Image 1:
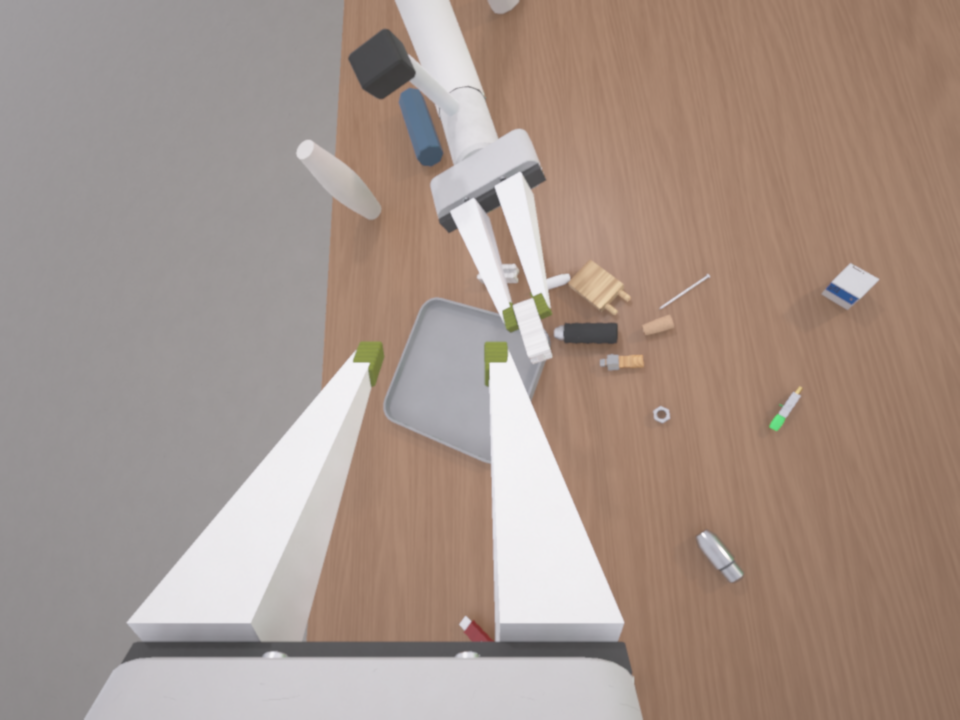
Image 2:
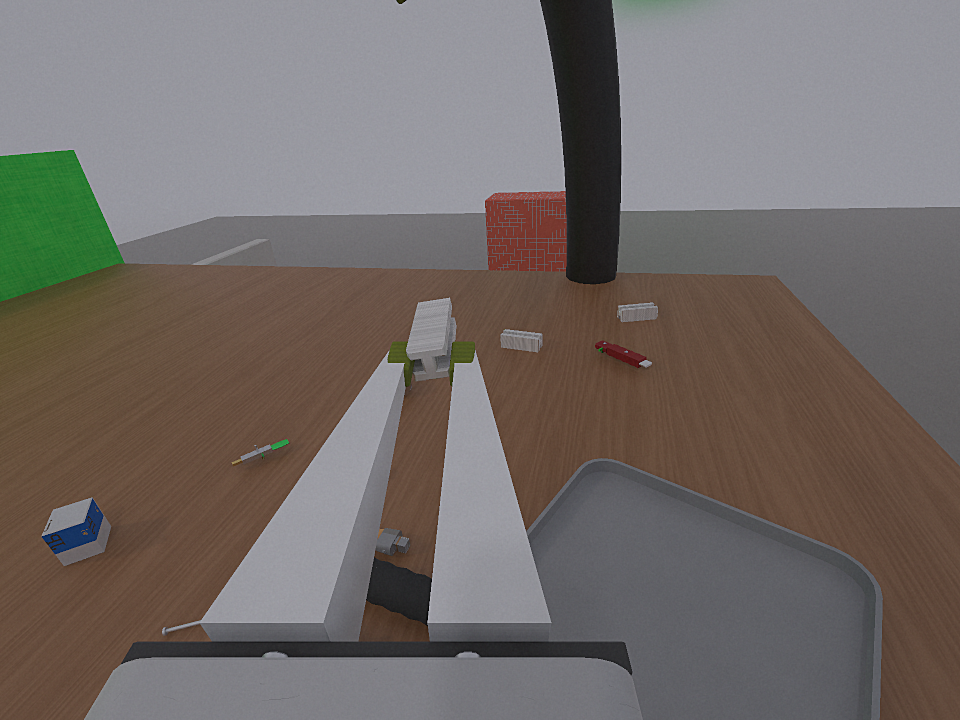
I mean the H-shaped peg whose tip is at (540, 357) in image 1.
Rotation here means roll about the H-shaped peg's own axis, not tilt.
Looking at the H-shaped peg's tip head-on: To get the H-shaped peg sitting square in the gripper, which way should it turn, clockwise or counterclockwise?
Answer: counterclockwise

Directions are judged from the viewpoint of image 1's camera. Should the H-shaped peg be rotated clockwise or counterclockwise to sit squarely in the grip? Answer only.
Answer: counterclockwise

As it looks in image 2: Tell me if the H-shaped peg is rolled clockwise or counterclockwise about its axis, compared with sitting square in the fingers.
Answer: counterclockwise
